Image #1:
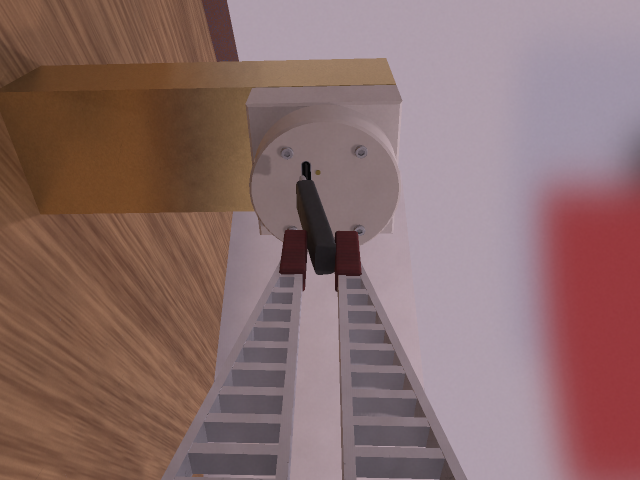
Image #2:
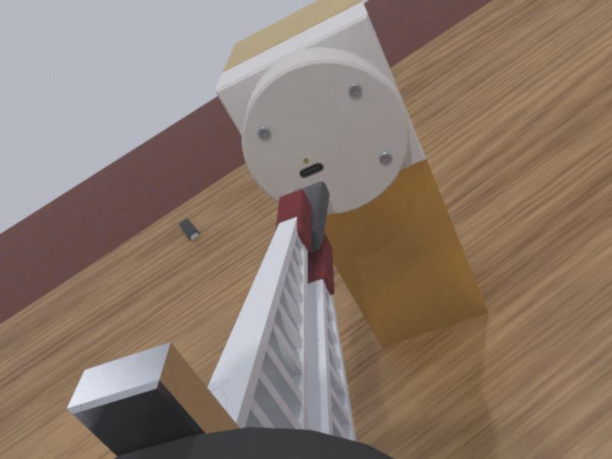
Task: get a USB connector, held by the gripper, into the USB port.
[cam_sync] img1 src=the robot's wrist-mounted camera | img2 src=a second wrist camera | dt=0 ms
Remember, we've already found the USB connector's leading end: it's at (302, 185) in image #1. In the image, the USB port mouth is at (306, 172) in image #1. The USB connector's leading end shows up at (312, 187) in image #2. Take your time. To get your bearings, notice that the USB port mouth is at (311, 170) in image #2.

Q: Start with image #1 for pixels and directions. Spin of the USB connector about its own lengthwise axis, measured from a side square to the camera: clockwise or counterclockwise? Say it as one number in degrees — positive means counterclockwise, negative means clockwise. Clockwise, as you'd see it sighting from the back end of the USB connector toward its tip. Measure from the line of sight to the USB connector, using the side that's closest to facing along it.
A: -15
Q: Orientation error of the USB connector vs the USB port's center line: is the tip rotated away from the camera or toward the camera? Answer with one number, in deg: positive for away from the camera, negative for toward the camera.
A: +1
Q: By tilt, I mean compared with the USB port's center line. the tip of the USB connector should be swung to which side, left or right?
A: right
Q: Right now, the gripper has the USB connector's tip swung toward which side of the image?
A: Left
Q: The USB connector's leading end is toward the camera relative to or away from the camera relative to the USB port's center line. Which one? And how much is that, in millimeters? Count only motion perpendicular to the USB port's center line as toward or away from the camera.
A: Away, 0.1 mm
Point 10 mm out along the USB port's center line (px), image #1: (305, 184)
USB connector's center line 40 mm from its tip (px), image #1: (321, 245)
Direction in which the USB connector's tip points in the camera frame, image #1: [-0.17, -0.55, 0.82]
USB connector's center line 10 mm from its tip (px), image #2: (310, 197)
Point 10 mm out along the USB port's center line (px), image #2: (311, 183)
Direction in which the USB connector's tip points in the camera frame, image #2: [0.09, -0.40, 0.91]
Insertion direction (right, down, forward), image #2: [0.01, -0.55, 0.83]
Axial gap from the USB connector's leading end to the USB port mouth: 10.7 mm
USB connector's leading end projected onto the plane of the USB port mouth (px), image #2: (312, 172)
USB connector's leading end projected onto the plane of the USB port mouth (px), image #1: (303, 172)
